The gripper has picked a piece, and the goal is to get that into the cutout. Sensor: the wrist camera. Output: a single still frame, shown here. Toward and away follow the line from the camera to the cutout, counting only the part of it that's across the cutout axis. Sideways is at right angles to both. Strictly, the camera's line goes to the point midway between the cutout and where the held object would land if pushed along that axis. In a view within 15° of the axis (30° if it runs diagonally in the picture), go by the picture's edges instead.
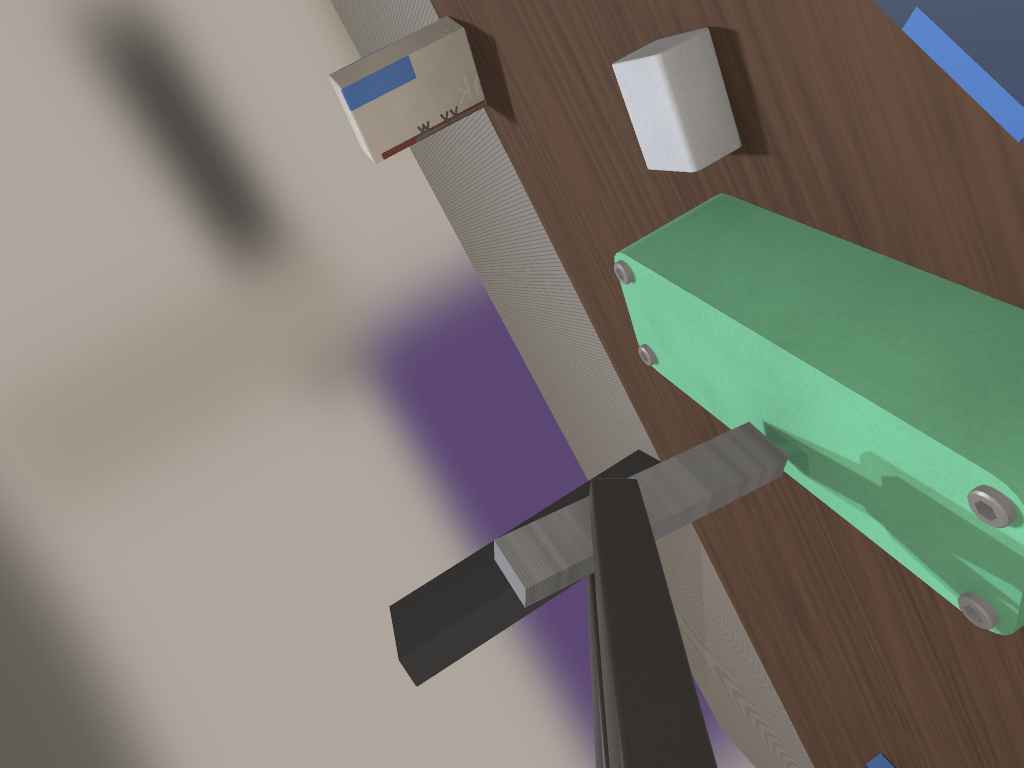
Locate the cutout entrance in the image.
[787, 449]
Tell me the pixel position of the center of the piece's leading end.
[764, 448]
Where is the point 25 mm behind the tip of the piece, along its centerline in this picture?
[671, 494]
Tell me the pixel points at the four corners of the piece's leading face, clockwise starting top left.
[749, 421], [789, 456], [781, 476], [742, 441]
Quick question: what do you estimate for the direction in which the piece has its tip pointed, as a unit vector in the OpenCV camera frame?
[0.87, -0.33, 0.36]
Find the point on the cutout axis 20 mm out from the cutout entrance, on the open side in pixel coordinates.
[709, 500]
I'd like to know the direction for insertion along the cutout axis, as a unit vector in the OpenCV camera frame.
[0.85, -0.51, 0.14]
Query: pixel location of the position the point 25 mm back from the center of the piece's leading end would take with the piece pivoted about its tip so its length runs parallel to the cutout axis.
[668, 511]
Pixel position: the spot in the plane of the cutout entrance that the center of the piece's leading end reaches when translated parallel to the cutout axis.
[776, 441]
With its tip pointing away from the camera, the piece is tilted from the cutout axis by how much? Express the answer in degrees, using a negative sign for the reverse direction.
16
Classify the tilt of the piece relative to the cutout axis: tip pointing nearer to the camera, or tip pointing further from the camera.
further
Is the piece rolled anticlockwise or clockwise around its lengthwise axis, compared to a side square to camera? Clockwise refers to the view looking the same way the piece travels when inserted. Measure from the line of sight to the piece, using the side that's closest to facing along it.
anticlockwise
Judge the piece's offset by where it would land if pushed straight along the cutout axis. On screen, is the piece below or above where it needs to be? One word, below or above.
above
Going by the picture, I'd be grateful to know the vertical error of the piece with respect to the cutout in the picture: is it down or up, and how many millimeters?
Up, 2.7 mm
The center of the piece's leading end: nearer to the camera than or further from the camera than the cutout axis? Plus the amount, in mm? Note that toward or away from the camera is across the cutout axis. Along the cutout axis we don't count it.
further, 2.0 mm
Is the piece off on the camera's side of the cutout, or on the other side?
the other side
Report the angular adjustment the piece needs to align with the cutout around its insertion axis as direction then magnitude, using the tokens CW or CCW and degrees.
CCW 12
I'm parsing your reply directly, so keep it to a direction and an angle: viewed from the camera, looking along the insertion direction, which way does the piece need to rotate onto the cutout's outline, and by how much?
counterclockwise 12°
